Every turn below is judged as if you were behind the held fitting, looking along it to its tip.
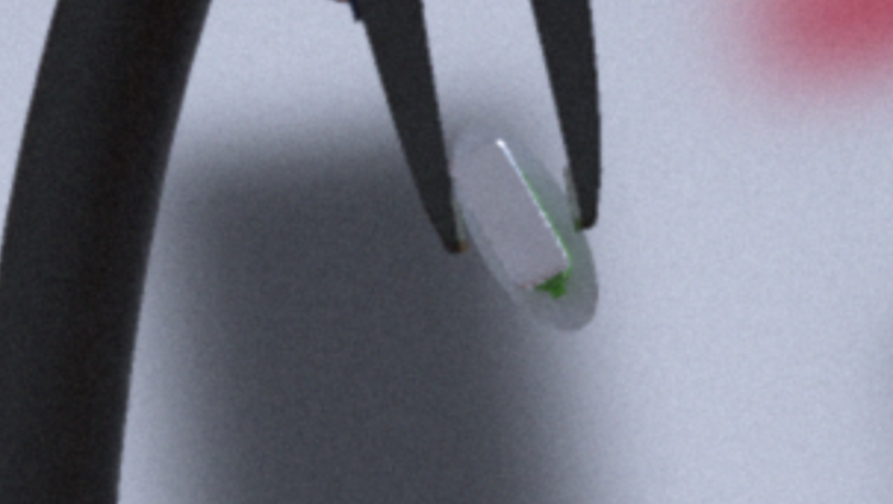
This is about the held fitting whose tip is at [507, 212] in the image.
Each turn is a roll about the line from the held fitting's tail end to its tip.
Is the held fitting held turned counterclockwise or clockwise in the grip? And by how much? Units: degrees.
19° clockwise
